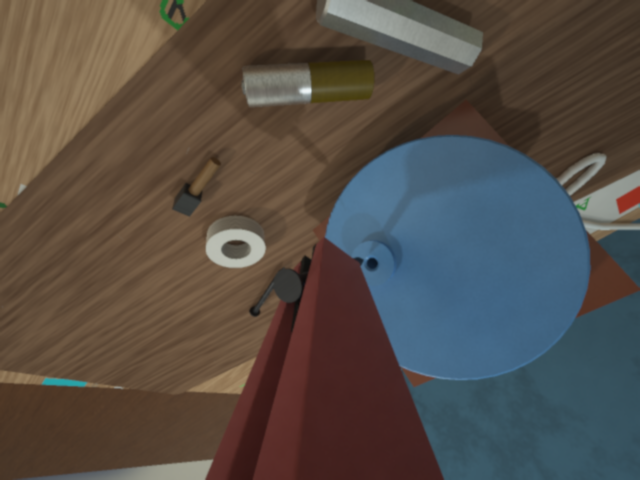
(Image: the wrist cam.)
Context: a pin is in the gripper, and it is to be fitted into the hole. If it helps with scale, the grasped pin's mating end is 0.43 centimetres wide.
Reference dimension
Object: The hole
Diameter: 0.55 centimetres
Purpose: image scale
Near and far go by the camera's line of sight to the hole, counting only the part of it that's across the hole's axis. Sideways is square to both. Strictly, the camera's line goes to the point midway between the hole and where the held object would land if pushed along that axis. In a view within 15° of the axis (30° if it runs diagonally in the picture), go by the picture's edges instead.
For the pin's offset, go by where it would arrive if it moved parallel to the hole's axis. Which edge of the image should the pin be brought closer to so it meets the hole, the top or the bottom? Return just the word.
bottom
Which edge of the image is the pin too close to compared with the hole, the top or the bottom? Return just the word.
top
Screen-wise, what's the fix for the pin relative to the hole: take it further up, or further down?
Take it further down on the screen.
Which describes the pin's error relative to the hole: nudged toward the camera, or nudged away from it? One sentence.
It's nudged away from the camera.
